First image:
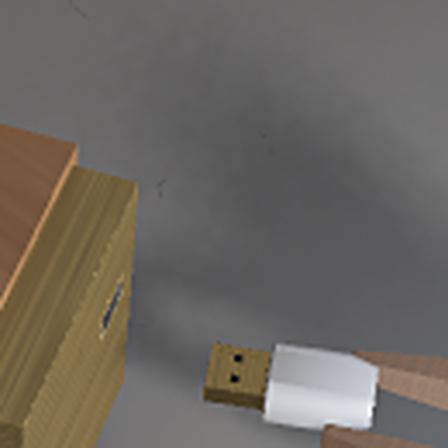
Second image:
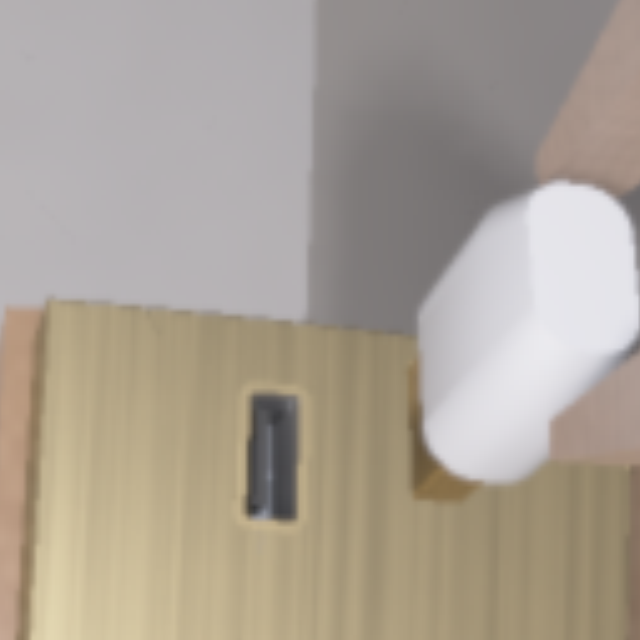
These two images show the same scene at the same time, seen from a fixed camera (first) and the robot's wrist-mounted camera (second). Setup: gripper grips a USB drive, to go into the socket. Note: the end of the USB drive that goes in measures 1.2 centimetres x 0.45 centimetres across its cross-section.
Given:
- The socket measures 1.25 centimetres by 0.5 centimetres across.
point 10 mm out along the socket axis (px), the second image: (297, 434)
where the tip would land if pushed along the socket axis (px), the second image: (366, 481)
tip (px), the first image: (207, 371)
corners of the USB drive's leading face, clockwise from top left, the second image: (405, 368), (456, 373), (462, 504), (411, 500)
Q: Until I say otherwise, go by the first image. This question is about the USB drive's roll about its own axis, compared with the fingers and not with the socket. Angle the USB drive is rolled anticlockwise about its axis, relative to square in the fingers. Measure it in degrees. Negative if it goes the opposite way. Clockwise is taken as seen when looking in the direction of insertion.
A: -1.5
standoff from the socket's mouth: 21.2 mm
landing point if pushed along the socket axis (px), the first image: (107, 343)
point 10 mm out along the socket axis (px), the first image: (159, 320)
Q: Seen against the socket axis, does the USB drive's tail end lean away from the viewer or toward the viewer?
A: away
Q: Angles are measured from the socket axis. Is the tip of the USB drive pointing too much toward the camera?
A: Yes
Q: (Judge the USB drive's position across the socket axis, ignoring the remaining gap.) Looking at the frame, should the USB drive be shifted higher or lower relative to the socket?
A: Higher
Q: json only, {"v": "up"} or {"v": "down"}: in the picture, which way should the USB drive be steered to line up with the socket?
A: {"v": "up"}
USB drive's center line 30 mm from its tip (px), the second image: (565, 287)
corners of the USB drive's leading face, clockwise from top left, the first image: (213, 341), (211, 356), (202, 401), (204, 387)
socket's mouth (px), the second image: (273, 456)
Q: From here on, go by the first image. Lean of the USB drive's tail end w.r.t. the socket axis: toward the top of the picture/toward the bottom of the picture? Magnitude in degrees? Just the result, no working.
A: up, 6.4 degrees
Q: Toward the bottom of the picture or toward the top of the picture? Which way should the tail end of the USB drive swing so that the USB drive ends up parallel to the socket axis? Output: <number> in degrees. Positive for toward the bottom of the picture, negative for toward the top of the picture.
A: 6.4
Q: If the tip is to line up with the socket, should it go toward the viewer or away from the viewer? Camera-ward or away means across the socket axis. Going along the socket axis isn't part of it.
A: toward
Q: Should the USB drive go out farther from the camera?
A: No
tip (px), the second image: (434, 436)
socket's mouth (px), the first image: (111, 307)
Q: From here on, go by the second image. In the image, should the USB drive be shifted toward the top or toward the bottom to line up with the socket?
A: Toward the top
